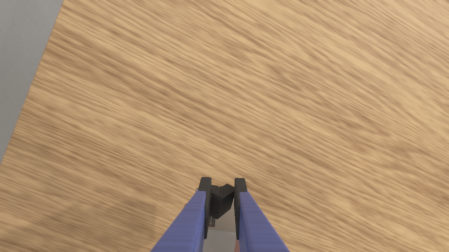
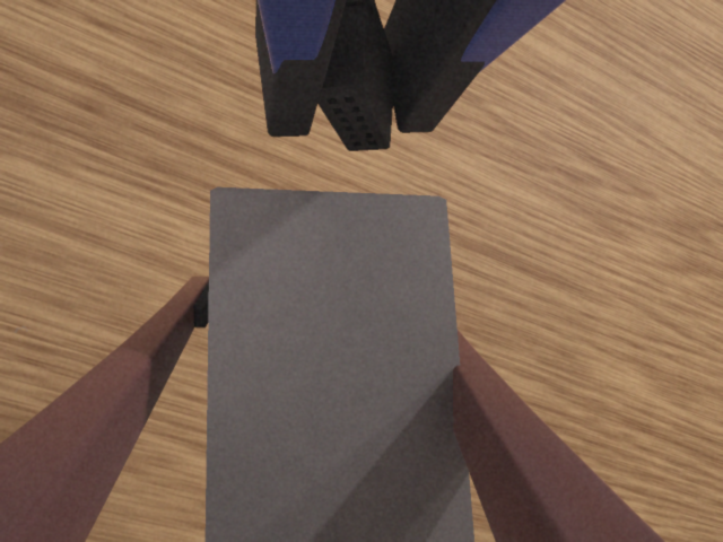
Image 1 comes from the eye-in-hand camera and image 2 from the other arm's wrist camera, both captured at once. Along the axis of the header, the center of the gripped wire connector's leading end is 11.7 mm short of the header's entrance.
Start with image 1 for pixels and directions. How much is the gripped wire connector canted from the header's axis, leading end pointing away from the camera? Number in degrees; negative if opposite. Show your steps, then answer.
If it were straight, the gripped wire connector would be seen about 59° from end-on
It's seen about 59° from end-on
Its rear end leans 59 - 59 = 0°
=> 0

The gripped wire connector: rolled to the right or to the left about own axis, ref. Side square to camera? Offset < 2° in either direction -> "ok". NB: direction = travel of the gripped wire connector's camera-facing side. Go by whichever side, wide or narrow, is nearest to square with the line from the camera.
Left

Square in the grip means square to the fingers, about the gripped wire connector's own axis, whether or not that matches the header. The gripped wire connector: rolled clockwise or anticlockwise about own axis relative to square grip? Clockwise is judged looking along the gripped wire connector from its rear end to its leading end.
Clockwise

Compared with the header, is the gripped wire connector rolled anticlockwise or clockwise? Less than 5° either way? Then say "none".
Clockwise

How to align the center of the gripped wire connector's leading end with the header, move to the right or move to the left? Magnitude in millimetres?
5.8 mm left

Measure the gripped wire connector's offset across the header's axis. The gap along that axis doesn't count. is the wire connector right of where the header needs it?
yes

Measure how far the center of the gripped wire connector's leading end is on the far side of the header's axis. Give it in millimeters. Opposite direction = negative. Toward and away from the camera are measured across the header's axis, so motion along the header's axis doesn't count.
-9.6
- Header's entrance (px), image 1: [209, 218]
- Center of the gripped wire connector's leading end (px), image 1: [219, 211]
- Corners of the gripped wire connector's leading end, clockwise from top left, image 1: [206, 213], [221, 203], [231, 208], [217, 220]
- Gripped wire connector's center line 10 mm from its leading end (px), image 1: [223, 196]
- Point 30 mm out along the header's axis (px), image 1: [215, 176]
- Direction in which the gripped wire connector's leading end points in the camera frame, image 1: [-0.25, 0.95, 0.17]
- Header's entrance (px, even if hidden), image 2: [310, 217]
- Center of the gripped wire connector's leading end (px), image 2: [353, 123]
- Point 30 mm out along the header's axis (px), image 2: [306, 51]
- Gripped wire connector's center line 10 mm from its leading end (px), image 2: [358, 64]
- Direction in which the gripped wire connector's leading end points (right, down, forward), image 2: [-0.08, 0.98, -0.21]
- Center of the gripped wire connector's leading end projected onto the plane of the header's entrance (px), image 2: [357, 198]
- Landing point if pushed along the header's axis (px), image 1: [217, 228]

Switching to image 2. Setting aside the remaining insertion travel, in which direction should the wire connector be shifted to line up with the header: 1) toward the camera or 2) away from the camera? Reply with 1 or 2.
2

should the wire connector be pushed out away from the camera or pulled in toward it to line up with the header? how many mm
pushed out away from the camera, 8.5 mm
